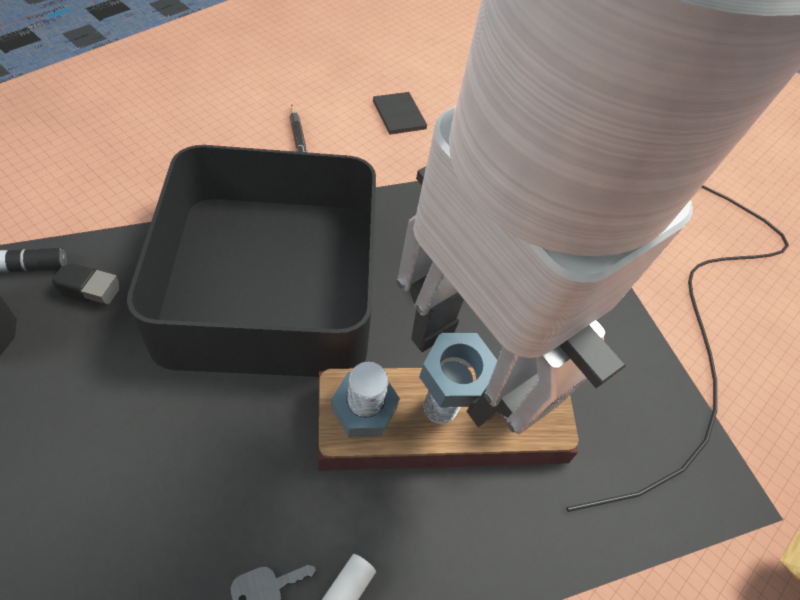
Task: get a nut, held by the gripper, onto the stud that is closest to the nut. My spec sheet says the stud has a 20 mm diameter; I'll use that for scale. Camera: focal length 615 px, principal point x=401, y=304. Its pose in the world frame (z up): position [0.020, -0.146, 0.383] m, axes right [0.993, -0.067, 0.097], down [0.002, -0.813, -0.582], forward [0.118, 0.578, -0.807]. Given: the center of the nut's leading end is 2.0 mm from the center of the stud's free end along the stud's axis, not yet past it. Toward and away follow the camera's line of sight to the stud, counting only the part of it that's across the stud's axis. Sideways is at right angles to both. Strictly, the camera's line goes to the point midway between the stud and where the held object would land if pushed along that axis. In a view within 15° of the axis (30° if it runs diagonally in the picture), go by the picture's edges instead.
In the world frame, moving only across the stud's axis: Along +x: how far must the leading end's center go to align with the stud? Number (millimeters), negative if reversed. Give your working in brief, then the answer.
Move right ≈ 0.0 mm, along [0.87, -0.49, -0.06]
Move to the far side ≈ 0.0 mm, along [0.49, 0.86, 0.11]
x: 0.0 × 0.87 + 0.0 × 0.49 = 0.0 mm
=> 0.0
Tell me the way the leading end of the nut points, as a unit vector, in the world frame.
[0.00, 0.13, -0.99]
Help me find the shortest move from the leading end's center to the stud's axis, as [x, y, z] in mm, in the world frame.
[0.0, -0.1, 0.0]
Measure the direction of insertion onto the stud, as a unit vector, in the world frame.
[0.00, 0.13, -0.99]
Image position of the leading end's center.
x=455, y=376
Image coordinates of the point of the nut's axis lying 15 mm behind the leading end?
x=460, y=365
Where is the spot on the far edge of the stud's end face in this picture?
x=461, y=363
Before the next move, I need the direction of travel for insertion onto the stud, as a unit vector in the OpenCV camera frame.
[-0.10, 0.47, 0.88]
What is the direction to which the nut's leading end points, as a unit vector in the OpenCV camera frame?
[-0.11, 0.47, 0.88]
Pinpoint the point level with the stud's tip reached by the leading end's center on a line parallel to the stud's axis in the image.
x=454, y=378
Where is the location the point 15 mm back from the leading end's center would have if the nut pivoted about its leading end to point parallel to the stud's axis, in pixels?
x=460, y=365
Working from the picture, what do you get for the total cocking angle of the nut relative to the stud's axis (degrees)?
0 deg
